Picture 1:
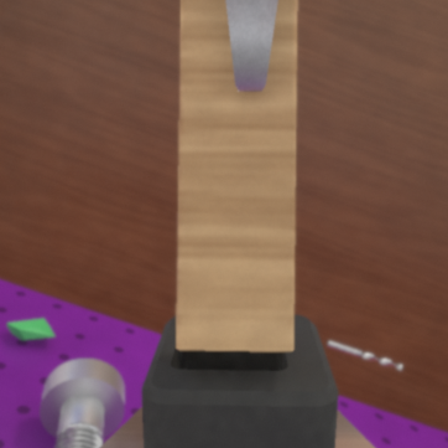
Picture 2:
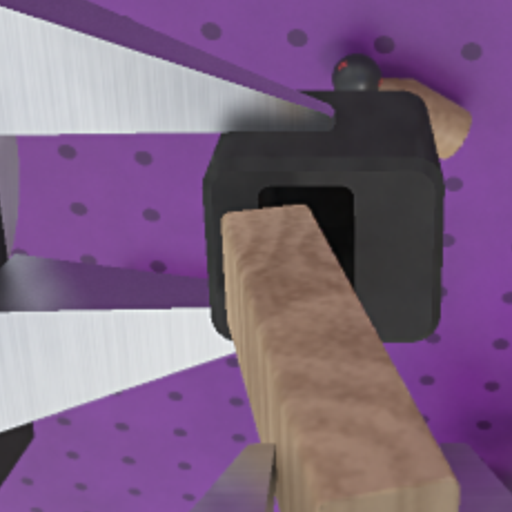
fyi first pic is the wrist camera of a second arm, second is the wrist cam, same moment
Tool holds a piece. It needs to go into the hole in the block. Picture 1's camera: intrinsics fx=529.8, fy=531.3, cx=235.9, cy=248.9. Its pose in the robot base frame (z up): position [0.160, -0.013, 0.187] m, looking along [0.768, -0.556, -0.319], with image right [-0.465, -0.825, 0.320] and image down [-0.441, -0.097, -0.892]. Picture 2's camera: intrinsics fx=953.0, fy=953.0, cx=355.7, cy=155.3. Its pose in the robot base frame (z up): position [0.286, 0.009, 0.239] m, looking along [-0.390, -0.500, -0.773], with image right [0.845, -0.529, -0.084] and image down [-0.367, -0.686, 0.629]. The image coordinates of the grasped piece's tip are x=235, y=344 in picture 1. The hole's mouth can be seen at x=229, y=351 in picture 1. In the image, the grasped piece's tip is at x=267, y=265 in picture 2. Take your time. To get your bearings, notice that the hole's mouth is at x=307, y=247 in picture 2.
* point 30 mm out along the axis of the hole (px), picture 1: x=231, y=174
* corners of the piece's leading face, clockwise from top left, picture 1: x=183, y=338, x=287, y=339, x=294, y=352, x=174, y=350
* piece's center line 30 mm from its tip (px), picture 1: x=237, y=155
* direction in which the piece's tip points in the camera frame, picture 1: [-0.01, 1.00, -0.01]
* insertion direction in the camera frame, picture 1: [-0.01, 0.97, 0.25]
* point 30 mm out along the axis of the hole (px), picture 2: x=294, y=365
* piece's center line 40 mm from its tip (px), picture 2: x=336, y=441
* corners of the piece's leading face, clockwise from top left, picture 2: x=220, y=212, x=309, y=202, x=311, y=315, x=227, y=326
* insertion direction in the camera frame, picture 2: [0.00, -0.36, 0.93]
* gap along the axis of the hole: 3.7 mm
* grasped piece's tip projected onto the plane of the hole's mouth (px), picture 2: x=270, y=253
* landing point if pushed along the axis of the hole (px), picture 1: x=234, y=366

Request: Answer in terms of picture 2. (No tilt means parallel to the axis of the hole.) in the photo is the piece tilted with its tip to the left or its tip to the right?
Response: left

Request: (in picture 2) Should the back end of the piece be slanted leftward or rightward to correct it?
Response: It should be slanted leftward.

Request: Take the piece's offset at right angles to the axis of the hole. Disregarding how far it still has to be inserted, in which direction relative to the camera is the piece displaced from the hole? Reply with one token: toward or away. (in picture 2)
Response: away

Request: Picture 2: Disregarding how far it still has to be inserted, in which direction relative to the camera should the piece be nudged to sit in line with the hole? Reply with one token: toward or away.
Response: toward

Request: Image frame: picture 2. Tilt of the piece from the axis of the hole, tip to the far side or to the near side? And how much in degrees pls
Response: far side, 2°

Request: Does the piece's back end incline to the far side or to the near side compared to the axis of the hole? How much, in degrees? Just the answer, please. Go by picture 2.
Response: near side, 2°

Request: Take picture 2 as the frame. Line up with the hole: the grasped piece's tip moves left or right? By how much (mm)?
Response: right, 5.1 mm

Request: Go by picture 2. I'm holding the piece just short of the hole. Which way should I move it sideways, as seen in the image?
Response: Right.

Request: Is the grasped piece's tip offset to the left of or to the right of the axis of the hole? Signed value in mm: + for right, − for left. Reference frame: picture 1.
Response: 0.9

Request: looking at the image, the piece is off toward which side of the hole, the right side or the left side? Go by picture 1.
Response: the right side
